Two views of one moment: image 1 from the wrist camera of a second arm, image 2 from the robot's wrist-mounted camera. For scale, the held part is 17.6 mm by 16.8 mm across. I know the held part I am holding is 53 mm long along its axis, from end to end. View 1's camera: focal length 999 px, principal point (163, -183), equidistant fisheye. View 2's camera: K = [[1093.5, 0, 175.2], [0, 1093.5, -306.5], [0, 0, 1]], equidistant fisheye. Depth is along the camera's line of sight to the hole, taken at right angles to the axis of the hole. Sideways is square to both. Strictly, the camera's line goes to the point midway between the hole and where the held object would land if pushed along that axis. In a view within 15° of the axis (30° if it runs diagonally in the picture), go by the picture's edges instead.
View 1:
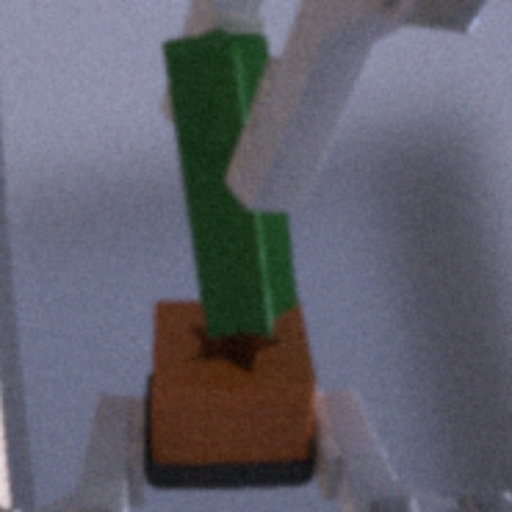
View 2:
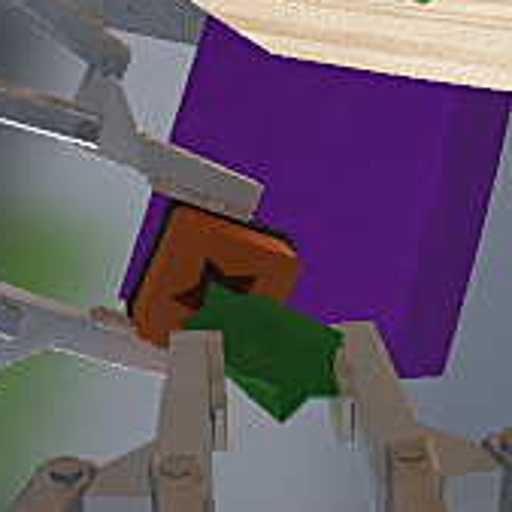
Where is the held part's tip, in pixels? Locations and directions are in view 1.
(247, 318)

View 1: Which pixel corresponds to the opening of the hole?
(231, 342)

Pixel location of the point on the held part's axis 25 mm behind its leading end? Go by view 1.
(230, 196)

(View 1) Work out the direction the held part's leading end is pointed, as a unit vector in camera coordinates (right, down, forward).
[0.14, 0.99, 0.07]

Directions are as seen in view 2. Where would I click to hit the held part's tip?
(223, 319)

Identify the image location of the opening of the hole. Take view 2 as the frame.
(218, 299)

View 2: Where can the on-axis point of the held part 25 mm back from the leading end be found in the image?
(254, 341)

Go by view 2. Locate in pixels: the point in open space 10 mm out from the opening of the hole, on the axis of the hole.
(223, 311)

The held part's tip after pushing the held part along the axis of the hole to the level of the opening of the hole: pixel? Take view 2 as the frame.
(221, 314)

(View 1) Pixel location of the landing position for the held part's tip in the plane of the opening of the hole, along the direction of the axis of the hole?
(246, 336)

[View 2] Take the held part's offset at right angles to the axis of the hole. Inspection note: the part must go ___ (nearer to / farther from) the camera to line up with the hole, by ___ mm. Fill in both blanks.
Nearer to, 3 mm

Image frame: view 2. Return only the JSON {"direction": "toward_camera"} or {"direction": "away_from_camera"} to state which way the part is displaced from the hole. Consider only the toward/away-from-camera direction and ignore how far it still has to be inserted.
{"direction": "away_from_camera"}

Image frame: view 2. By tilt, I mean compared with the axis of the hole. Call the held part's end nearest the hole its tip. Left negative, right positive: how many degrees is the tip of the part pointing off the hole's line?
-9°

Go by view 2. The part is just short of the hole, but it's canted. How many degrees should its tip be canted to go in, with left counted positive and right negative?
-9°

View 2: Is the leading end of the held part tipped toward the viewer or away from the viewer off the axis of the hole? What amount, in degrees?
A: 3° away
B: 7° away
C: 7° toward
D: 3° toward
A

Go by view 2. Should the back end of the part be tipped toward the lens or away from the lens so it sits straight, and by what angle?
Away from the lens, 3°
